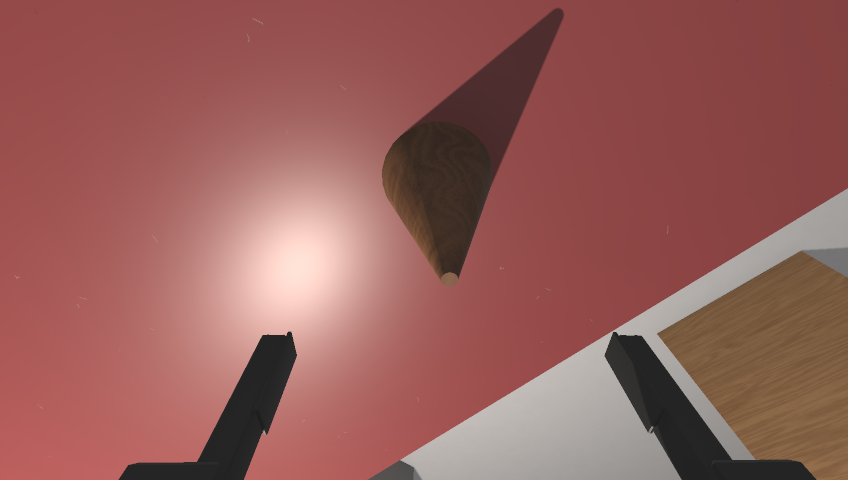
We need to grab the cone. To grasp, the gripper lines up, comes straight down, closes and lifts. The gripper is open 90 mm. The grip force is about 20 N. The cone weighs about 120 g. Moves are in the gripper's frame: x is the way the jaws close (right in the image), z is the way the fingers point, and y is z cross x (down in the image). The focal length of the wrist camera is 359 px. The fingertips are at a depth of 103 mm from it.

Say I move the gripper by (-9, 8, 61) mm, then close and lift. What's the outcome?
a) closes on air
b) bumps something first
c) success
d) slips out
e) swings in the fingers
c

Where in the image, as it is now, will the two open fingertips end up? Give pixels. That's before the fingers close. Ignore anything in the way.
(318, 251) and (521, 252)

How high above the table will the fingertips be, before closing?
100 mm

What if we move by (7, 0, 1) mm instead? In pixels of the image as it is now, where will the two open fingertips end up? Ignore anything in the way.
(319, 341) and (630, 341)
